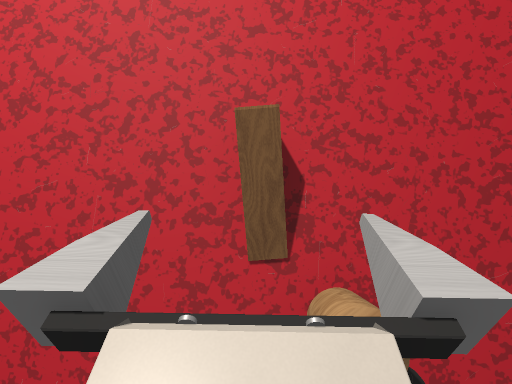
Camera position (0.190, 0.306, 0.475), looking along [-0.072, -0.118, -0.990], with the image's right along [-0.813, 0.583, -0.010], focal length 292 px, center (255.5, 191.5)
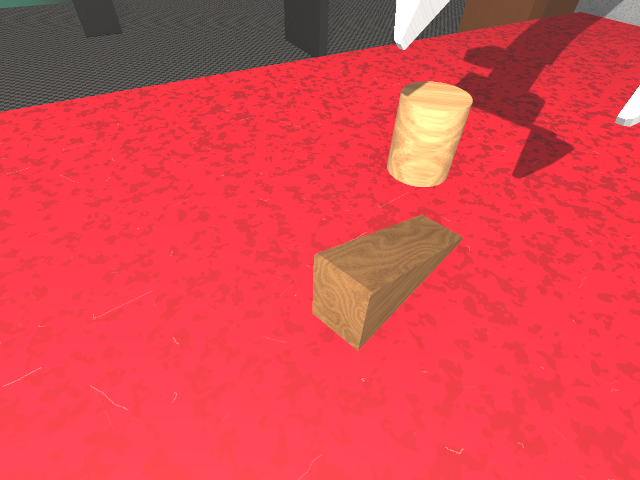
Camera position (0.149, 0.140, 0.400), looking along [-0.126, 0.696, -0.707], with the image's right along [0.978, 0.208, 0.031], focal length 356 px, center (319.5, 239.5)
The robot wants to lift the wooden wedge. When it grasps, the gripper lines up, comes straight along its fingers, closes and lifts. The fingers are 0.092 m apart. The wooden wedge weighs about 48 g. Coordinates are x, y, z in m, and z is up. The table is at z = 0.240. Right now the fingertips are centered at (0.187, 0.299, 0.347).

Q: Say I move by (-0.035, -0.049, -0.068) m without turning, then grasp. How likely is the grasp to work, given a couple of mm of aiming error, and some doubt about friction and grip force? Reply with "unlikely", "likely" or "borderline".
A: borderline

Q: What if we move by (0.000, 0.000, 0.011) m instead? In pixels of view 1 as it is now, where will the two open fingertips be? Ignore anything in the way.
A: (140, 213) and (370, 216)
